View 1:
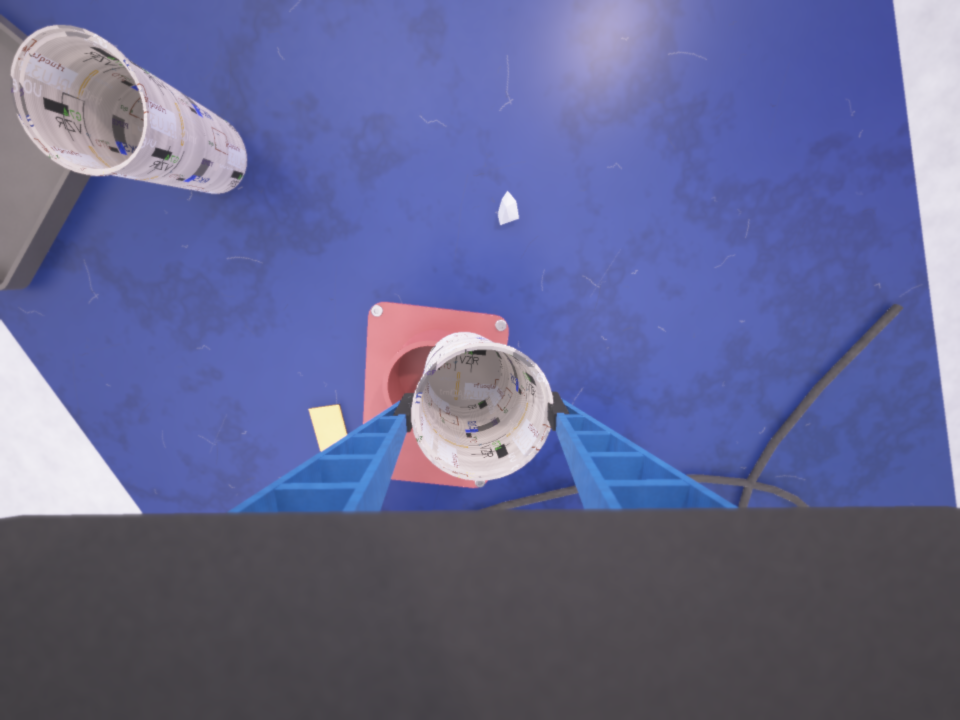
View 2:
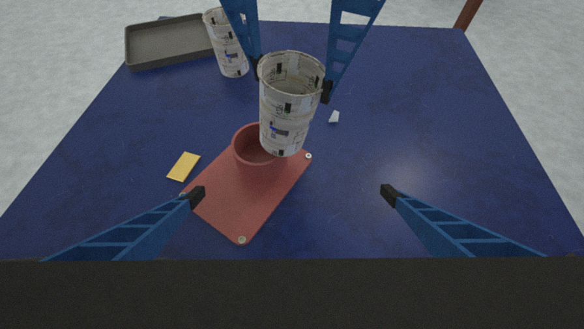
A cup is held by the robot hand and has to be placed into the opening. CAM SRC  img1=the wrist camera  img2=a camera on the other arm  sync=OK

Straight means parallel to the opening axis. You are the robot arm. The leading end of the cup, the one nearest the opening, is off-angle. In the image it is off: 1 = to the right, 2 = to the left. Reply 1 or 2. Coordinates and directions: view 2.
2
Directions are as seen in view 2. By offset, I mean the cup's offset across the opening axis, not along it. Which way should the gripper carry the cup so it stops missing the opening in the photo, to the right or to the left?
It should carry it to the left.
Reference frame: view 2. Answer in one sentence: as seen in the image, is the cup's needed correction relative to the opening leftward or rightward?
Its needed correction is leftward.
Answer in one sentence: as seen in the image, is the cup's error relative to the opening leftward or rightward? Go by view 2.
Its error is rightward.
